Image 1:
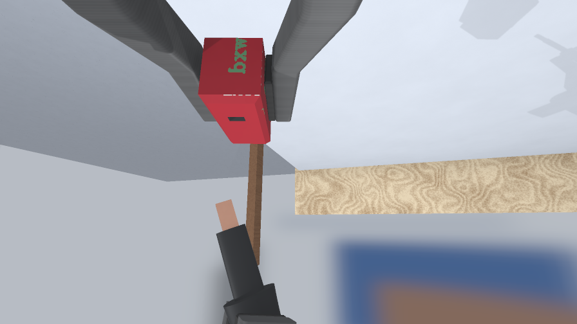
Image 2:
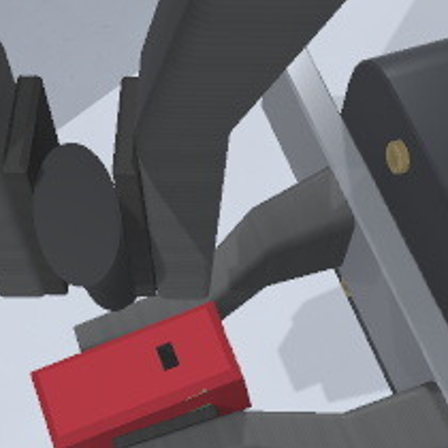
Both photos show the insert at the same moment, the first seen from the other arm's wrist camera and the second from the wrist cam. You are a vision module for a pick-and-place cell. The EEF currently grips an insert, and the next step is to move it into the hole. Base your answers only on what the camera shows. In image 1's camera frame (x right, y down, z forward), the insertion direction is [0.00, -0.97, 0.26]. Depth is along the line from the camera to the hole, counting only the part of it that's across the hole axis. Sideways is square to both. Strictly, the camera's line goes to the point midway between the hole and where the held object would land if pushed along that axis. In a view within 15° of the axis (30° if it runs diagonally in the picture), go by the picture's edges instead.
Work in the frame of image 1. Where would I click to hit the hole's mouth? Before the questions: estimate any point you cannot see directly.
(236, 119)
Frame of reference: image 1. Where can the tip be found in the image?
(223, 202)
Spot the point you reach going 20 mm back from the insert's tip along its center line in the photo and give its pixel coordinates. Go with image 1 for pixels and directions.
(249, 293)
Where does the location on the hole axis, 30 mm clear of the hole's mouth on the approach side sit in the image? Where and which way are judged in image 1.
(228, 246)
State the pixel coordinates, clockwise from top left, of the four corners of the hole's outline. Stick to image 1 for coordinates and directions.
(227, 116), (244, 117), (245, 121), (229, 121)
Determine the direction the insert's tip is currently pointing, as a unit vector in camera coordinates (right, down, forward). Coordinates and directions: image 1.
[-0.34, -0.91, 0.24]
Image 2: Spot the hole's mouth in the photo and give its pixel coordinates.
(167, 356)
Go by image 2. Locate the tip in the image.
(132, 283)
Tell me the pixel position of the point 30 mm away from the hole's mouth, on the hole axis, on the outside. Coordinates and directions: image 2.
(118, 259)
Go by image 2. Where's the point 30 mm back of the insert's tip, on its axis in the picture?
(94, 236)
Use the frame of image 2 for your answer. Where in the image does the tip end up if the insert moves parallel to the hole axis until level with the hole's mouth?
(163, 345)
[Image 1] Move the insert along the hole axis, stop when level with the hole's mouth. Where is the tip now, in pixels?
(229, 119)
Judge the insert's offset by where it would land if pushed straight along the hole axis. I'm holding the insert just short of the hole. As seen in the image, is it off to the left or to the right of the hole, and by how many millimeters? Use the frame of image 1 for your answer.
To the left, 1.8 mm
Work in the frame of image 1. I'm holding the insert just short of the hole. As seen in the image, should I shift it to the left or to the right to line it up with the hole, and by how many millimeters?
To the right, 1.8 mm
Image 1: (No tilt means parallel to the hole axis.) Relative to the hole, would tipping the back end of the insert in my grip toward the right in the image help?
No
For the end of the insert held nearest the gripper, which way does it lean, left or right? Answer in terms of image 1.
right
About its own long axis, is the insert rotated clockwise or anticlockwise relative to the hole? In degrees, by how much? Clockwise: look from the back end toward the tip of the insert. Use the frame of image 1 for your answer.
Clockwise, 15°
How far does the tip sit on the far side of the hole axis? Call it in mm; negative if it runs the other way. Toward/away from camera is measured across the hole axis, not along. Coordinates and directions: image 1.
0.5
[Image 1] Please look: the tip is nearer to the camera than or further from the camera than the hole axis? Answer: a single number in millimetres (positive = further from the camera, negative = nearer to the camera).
0.5
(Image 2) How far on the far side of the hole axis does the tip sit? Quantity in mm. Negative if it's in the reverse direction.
1.8
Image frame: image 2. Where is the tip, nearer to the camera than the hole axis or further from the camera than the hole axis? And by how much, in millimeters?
Further, 1.8 mm
